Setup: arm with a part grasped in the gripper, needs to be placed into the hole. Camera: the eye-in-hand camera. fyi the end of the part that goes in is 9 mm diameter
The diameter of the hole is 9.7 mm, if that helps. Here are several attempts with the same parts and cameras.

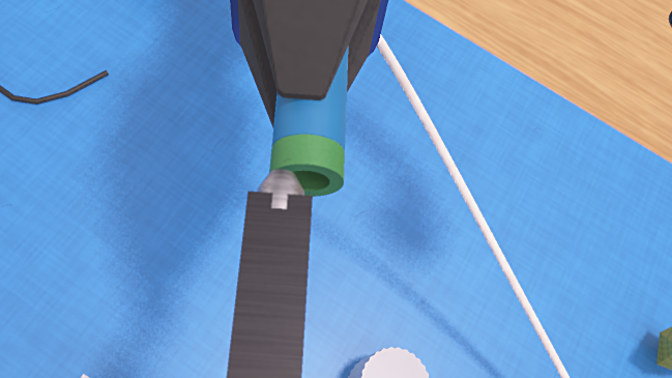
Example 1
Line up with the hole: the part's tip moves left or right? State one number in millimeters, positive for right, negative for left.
5
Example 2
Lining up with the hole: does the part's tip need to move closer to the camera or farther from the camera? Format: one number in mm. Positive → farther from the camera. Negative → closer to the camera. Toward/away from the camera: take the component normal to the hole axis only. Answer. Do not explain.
7
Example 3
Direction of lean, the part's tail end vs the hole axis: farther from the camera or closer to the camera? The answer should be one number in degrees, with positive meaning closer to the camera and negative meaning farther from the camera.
0

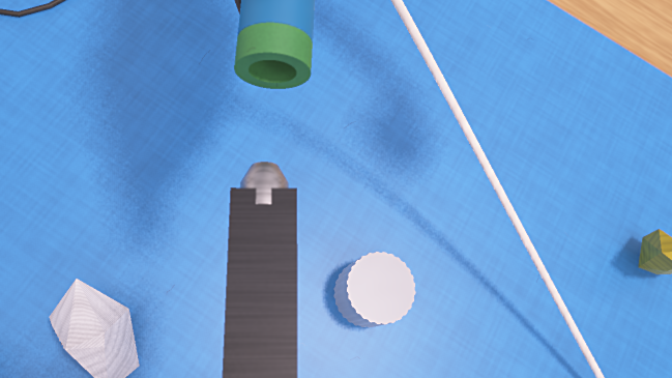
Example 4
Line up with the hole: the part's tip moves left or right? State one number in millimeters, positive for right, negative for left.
0
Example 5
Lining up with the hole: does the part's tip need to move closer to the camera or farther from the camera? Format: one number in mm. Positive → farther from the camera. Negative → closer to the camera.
0
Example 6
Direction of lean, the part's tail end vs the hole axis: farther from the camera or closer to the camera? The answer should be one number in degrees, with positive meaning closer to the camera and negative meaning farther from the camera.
2
